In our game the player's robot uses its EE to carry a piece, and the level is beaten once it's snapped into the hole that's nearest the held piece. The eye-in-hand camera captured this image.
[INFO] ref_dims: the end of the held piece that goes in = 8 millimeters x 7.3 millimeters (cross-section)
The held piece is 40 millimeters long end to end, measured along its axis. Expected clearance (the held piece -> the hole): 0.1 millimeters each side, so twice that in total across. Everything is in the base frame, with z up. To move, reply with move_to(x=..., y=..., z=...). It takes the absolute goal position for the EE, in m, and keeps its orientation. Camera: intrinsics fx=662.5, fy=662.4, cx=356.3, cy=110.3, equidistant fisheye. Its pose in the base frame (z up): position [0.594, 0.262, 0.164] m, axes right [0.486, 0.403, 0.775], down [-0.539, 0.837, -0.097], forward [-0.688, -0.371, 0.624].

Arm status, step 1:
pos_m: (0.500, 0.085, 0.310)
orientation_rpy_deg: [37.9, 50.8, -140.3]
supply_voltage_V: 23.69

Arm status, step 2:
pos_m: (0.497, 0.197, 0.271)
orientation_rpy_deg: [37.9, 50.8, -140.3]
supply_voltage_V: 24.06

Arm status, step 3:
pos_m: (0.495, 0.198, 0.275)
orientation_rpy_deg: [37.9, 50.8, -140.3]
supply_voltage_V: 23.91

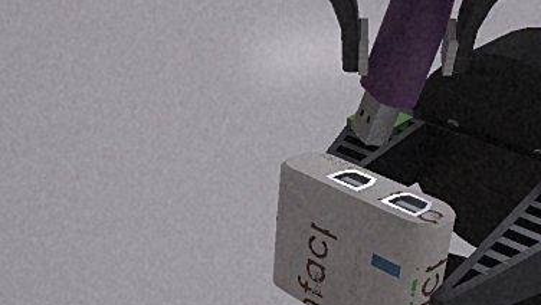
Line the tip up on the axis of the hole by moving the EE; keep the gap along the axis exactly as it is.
move_to(x=0.494, y=0.197, z=0.272)
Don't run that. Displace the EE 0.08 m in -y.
move_to(x=0.495, y=0.118, z=0.275)
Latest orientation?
[37.9, 50.8, -140.3]
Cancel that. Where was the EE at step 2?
(0.497, 0.197, 0.271)
